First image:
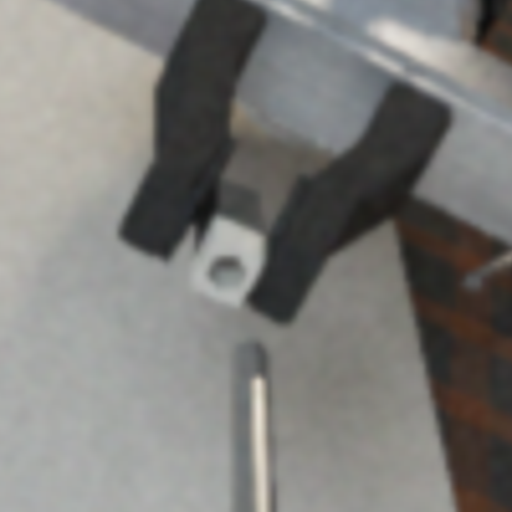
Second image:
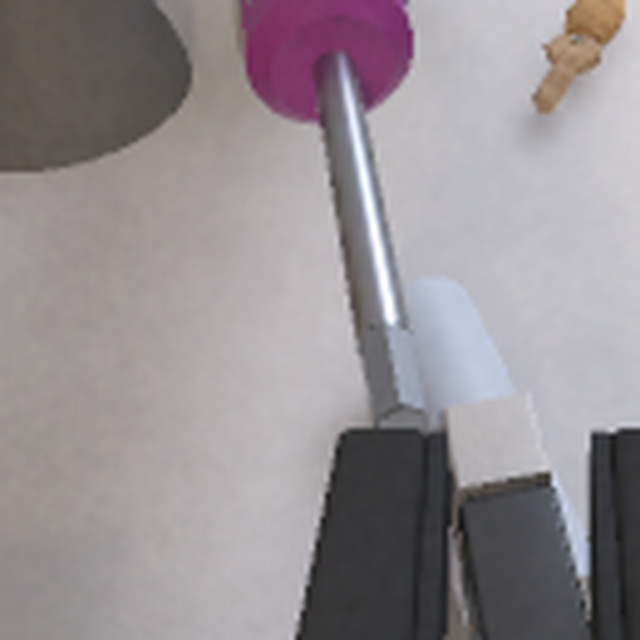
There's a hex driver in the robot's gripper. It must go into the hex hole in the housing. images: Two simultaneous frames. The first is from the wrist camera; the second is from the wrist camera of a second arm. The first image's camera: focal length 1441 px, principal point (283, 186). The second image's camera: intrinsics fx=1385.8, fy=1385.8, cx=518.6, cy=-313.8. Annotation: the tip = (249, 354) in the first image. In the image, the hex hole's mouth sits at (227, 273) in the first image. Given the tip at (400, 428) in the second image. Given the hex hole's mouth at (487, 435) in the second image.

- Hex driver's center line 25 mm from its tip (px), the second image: (364, 234)
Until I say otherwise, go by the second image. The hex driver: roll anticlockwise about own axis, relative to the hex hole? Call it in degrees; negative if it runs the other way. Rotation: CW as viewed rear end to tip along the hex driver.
3
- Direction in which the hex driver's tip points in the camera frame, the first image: [-0.04, -0.44, 0.90]
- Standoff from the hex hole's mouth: 7.6 mm
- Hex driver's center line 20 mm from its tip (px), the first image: (251, 439)
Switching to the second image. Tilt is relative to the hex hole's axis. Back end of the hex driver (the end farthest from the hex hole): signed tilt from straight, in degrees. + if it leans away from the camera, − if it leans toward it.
2°
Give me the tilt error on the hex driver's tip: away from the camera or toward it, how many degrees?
Toward the camera, 2°
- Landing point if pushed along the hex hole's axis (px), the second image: (411, 505)
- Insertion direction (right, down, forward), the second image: [0.20, 0.38, -0.90]
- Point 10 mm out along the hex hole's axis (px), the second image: (467, 341)
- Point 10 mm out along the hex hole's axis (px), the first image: (226, 306)
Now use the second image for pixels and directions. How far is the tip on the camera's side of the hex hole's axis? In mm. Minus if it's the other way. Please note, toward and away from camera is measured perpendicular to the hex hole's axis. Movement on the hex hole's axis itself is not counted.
-6.0
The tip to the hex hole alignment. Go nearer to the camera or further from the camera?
Nearer
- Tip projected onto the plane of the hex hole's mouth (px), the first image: (249, 327)
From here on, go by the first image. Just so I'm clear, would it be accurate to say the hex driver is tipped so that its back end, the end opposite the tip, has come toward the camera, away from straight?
No
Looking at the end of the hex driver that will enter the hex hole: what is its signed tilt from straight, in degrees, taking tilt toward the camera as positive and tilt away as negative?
2°
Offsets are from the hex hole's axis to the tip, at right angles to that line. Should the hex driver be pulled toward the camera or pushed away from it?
pulled
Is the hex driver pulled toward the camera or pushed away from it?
pushed
